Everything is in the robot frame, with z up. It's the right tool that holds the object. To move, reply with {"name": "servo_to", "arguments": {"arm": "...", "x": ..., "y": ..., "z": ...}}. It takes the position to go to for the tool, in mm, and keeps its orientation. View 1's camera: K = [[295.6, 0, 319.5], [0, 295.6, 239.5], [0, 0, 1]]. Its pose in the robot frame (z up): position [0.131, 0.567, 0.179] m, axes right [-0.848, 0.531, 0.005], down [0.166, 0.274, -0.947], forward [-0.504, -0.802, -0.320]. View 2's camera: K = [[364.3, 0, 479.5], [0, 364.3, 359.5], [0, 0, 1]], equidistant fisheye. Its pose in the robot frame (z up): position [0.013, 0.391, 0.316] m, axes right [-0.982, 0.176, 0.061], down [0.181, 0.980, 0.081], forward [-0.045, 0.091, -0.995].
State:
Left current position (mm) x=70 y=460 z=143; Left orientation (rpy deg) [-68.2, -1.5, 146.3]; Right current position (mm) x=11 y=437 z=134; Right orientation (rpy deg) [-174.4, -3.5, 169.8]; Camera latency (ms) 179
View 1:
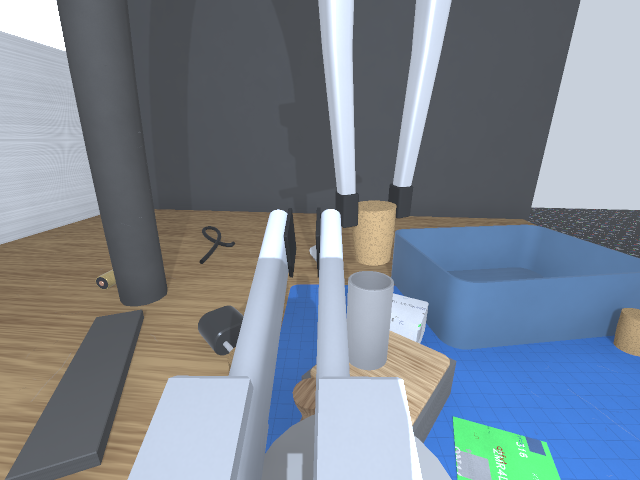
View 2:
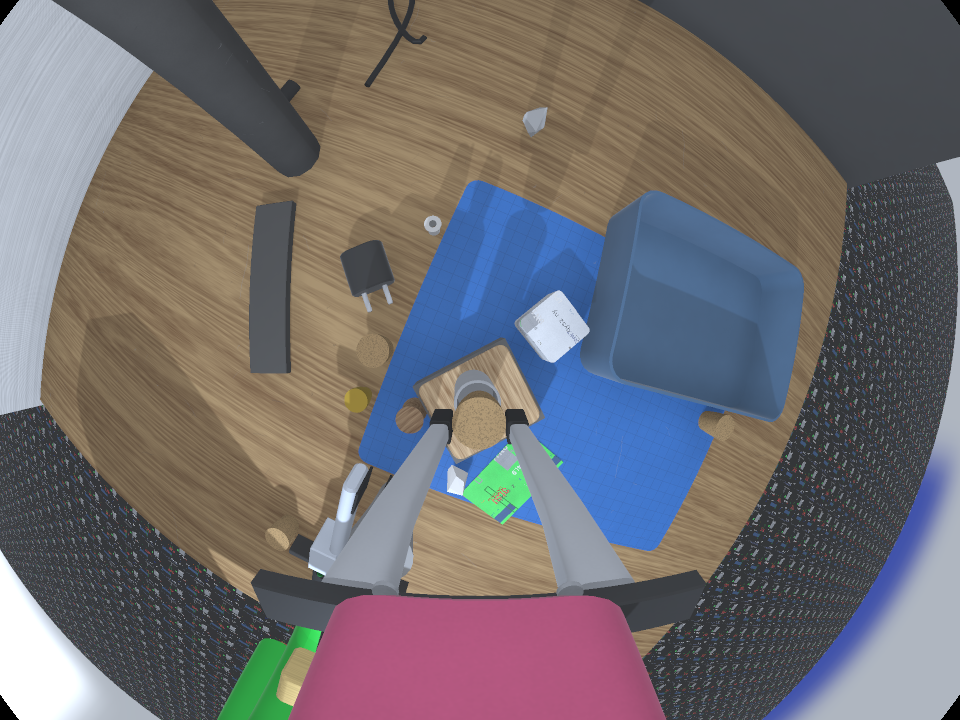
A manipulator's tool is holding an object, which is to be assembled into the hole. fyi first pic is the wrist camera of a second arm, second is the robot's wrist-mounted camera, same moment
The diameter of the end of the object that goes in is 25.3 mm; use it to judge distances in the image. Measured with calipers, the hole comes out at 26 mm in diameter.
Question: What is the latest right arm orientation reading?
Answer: [-174.4, -3.5, 169.8]
